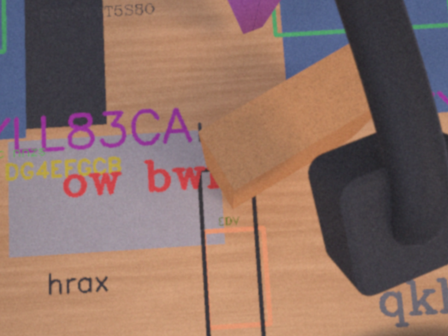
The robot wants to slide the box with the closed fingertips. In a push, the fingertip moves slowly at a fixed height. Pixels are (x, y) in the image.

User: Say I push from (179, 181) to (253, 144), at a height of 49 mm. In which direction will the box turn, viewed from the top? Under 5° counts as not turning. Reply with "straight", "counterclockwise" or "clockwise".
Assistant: straight
